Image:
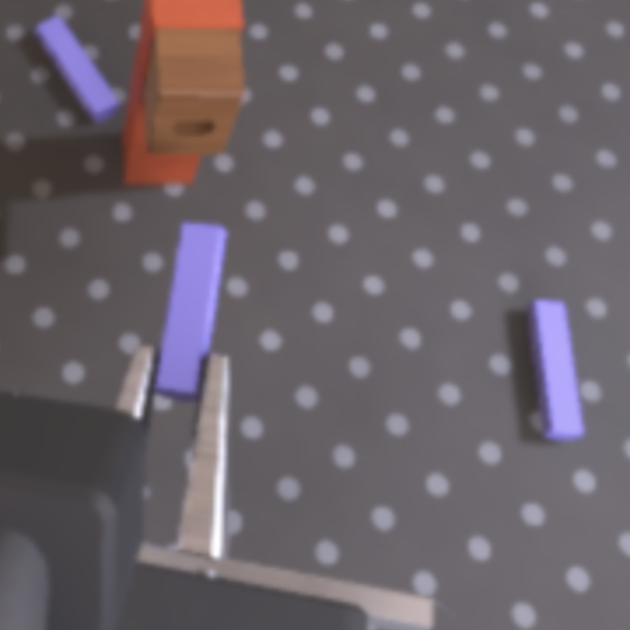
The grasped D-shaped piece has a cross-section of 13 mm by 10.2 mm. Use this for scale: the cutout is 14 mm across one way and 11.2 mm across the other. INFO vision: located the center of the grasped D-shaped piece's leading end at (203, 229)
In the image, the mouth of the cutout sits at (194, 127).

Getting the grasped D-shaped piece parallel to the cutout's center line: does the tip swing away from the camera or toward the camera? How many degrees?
Toward, 4°
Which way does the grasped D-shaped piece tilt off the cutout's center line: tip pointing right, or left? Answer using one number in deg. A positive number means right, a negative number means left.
11
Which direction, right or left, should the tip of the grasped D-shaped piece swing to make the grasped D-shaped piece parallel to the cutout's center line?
Left
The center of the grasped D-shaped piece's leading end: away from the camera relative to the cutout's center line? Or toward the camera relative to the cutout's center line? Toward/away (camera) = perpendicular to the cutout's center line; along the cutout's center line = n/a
Toward
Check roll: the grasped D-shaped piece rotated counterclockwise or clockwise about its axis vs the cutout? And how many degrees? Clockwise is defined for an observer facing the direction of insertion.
Hard to tell from this view: somewhere between 2° counterclockwise and 39° counterclockwise. I'd look again from closer, or from another side.
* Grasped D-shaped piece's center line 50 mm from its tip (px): (177, 393)
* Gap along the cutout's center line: 38.2 mm
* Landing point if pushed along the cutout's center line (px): (196, 116)
